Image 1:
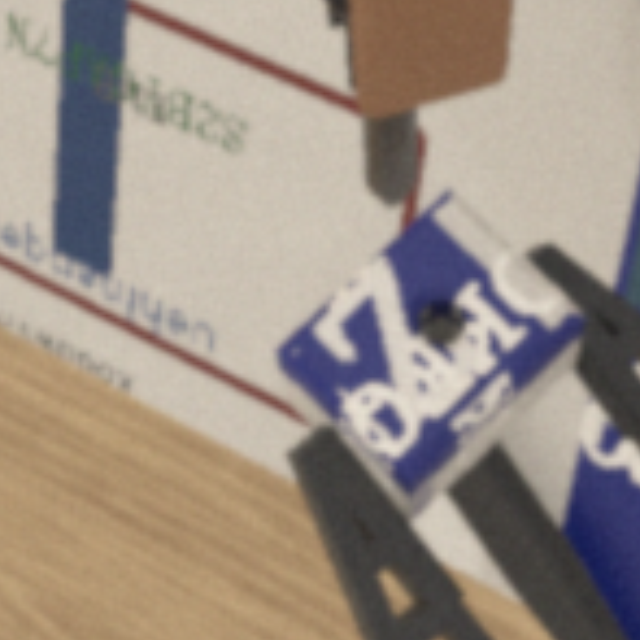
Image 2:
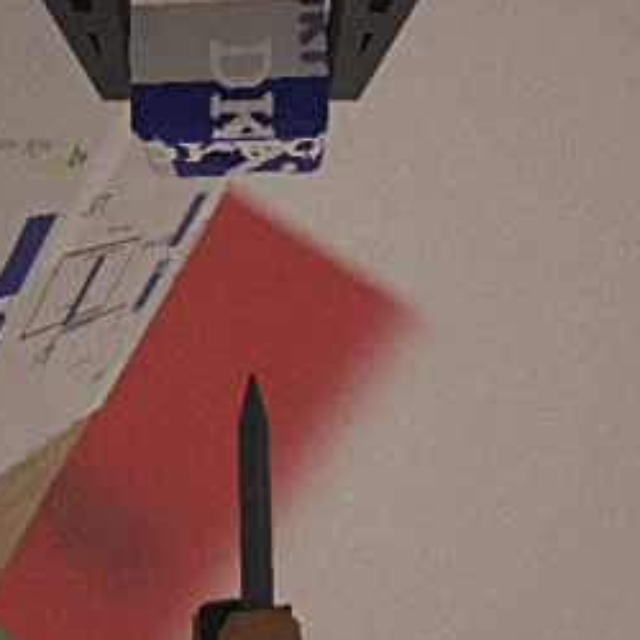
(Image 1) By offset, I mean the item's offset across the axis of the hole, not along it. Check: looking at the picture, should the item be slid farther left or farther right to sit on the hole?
Farther right
